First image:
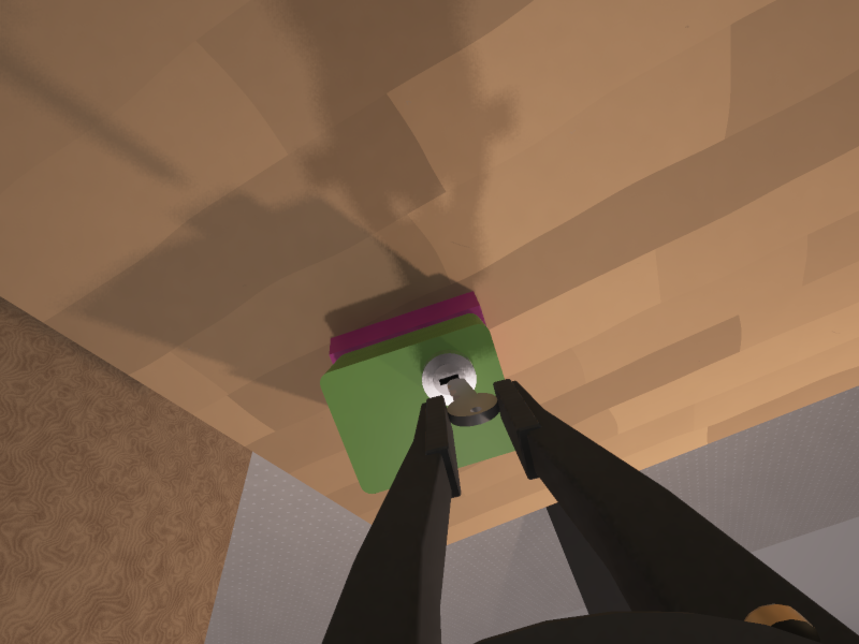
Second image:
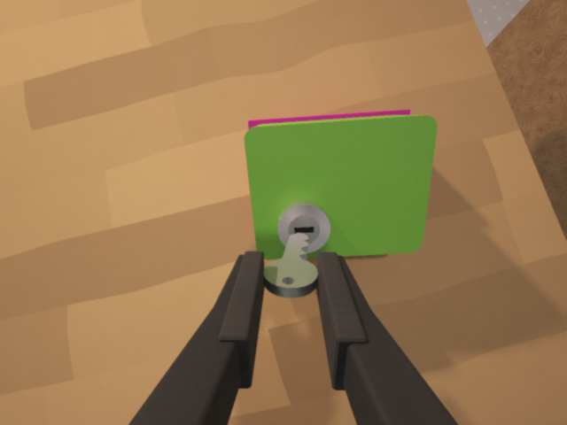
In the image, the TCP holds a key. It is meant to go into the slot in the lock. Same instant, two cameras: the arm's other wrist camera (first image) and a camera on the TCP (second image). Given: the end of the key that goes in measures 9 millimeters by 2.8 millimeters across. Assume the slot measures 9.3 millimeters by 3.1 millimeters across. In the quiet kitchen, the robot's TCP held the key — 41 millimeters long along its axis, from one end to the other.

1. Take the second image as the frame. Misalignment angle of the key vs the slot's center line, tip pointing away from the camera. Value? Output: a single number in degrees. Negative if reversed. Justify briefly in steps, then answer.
Tip at (300, 235)
30 mm back along its center line: (291, 272)
If it were straight, that would be at (304, 273)
The difference has a component of 1.6 px nearer to the camera
At about 2.48 px/mm, that's 1.6 / 2.48 = 0.6 mm
Its rear end leans asin(0.6 / 30) = 1° that way, so its tip points further from the camera
=> +1
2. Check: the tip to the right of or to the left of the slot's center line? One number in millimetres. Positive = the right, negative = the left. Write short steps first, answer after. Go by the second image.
Tip at (300, 235), slot at (304, 230)
Gap along the axis ≈ 5.8 mm
Pushed straight in, it lands at (300, 230)
Its miss has a component of 4.0 px to the left
Scale that way ≈ 2.12 px/mm
Offset = 4.0 / 2.12 = 1.9 mm
=> -1.9
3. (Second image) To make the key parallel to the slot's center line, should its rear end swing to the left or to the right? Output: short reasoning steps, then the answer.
Tip at (300, 235)
30 mm back along its center line: (291, 272)
If it were straight, that would be at (304, 273)
The difference has a component of 13.0 px to the left
At about 2.88 px/mm, that's 13.0 / 2.88 = 4.5 mm
Its rear end leans asin(4.5 / 30) = 9° that way, so its tip points to the right
=> Right
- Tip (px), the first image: (453, 382)
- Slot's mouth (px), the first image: (449, 379)
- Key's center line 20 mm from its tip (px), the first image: (464, 397)
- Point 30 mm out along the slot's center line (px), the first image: (453, 405)
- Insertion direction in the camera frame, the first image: [0.00, -0.17, 0.99]
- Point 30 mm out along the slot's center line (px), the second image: (308, 263)
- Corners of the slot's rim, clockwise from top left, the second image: (294, 227), (313, 226), (314, 232), (294, 233)
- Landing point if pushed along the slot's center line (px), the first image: (453, 378)
